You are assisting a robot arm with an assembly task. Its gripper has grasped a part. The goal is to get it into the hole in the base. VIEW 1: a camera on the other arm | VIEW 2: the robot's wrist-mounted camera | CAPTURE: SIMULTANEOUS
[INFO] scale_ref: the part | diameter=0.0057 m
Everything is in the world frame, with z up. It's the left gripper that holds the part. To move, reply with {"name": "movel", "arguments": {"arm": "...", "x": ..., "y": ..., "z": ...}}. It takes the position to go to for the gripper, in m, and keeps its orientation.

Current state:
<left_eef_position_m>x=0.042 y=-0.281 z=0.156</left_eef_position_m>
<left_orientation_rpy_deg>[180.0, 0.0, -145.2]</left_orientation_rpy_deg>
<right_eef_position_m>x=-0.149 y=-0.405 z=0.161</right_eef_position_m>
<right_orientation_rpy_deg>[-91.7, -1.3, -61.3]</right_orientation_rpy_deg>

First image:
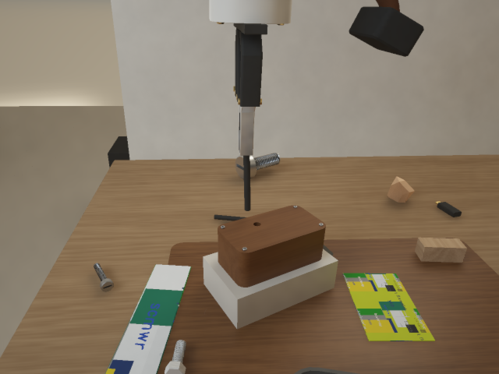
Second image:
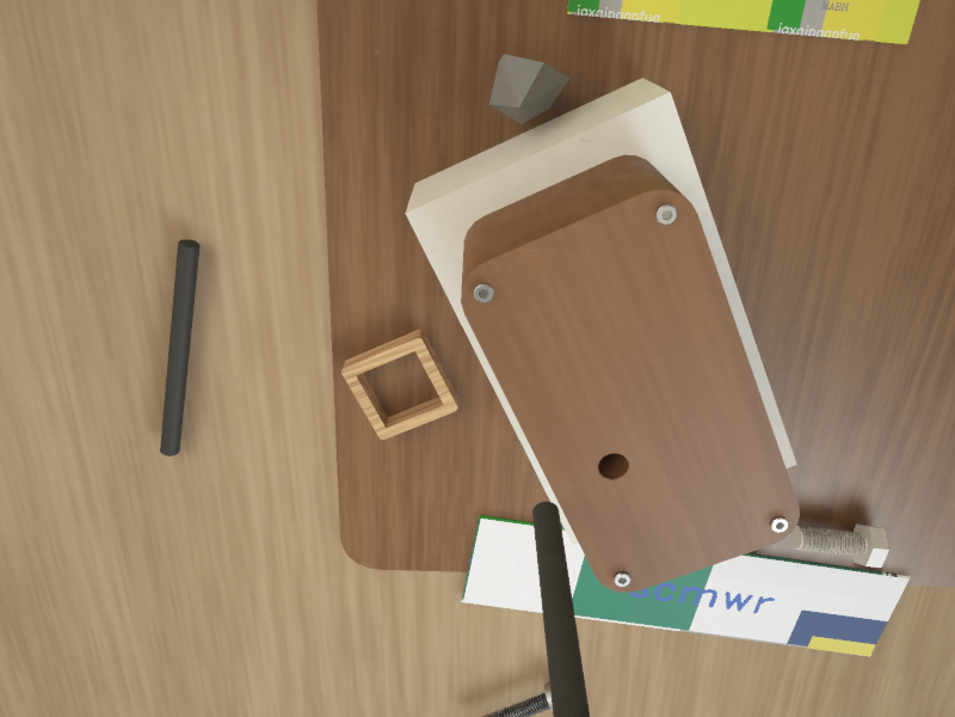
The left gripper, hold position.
{"name": "movel", "arguments": {"arm": "left", "x": 0.042, "y": -0.281, "z": 0.156}}
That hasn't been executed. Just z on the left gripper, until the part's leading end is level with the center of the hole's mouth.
{"name": "movel", "arguments": {"arm": "left", "x": 0.042, "y": -0.281, "z": 0.150}}
